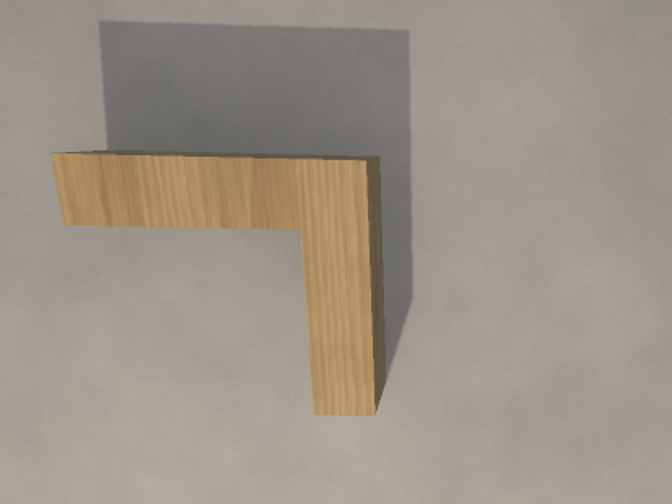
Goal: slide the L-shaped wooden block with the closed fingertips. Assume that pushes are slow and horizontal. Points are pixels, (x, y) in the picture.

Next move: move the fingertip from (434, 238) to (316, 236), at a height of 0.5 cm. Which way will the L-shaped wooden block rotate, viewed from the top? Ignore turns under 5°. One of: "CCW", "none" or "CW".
none

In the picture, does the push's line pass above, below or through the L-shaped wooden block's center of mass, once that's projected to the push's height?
Through it

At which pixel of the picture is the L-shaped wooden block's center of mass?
(280, 241)
